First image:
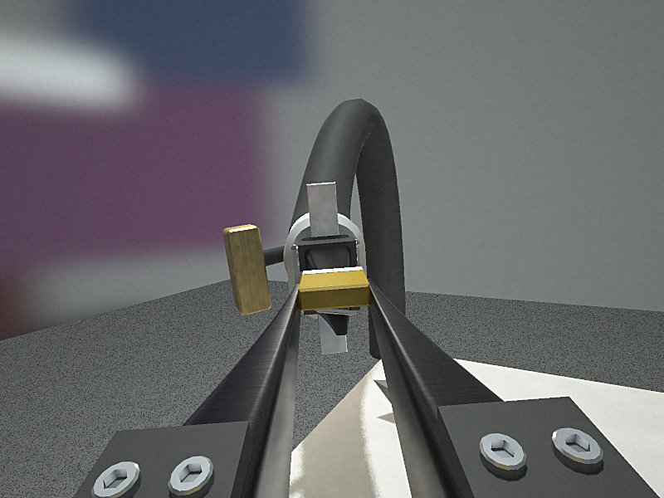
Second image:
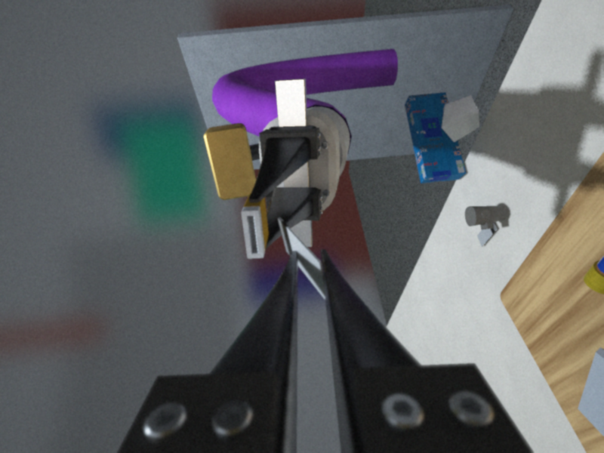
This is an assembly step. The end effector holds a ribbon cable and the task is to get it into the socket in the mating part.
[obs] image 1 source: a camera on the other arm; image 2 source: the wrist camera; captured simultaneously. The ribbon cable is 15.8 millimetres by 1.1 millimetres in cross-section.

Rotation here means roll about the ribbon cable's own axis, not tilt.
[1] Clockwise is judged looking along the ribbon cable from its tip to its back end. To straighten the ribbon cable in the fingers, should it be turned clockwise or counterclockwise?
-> Counterclockwise
